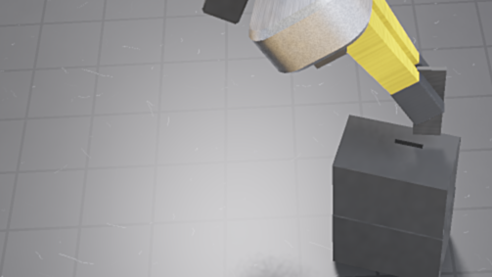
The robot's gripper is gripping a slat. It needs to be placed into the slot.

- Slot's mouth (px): [408, 143]
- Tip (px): [426, 133]
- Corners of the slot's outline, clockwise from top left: [395, 138], [423, 144], [422, 148], [393, 142]
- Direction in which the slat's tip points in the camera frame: [0.06, 0.65, 0.75]
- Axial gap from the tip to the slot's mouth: 8 mm
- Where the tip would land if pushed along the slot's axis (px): [425, 142]
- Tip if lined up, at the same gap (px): [409, 135]

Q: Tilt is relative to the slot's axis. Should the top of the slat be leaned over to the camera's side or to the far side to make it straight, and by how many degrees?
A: To the far side, 2 degrees.

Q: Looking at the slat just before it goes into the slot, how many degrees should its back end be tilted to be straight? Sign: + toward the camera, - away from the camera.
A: -2°

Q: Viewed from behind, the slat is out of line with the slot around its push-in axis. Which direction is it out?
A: Counterclockwise

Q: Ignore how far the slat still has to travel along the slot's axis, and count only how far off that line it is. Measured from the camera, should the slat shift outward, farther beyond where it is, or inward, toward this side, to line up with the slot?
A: Inward

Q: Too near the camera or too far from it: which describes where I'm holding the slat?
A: Too far from it.
